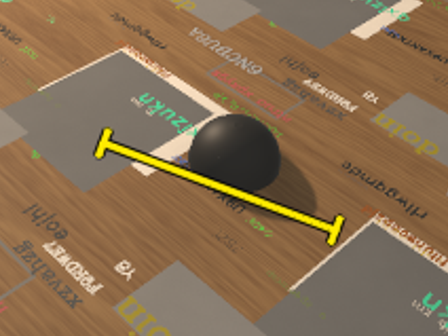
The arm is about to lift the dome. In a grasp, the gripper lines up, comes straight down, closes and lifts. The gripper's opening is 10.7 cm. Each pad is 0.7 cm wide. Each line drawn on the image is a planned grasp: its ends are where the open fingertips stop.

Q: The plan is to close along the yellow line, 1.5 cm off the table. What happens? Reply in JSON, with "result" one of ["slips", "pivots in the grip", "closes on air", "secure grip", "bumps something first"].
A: {"result": "closes on air"}
